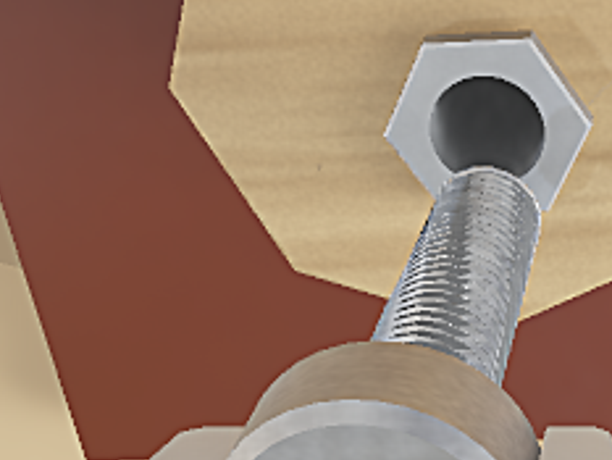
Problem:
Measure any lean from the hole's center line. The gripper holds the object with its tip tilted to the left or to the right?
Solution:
The tip is tilted to the right.
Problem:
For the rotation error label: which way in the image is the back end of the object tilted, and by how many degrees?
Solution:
Left, 3°
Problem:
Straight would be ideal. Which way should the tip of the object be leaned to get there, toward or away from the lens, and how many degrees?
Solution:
Toward the lens, 2°
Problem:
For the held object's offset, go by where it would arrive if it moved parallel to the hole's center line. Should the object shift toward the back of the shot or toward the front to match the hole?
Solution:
Toward the front
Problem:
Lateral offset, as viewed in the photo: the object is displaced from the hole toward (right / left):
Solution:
Right
